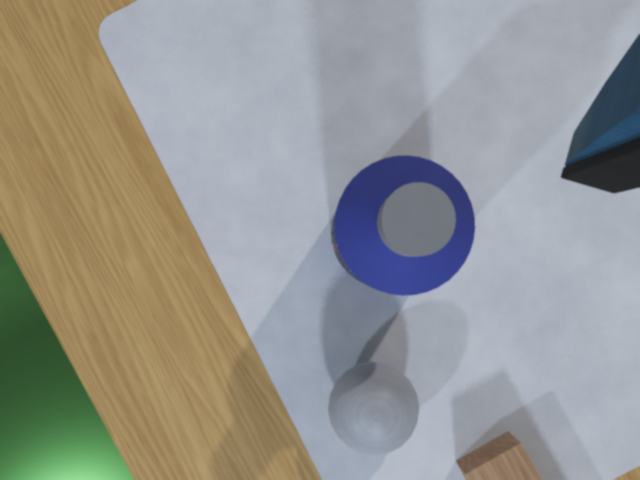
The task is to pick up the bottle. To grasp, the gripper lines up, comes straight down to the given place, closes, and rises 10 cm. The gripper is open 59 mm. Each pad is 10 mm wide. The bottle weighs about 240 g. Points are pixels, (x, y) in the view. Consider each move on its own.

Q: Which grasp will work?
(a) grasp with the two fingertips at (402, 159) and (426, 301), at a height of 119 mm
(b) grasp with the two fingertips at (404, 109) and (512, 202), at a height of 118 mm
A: (a)

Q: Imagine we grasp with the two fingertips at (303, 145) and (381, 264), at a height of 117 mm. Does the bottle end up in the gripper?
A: No

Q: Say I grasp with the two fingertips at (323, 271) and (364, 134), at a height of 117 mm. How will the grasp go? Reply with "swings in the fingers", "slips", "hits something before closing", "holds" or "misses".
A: misses

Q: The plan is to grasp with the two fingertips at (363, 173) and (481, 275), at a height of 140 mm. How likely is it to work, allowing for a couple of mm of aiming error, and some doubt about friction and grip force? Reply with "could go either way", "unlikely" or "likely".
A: likely
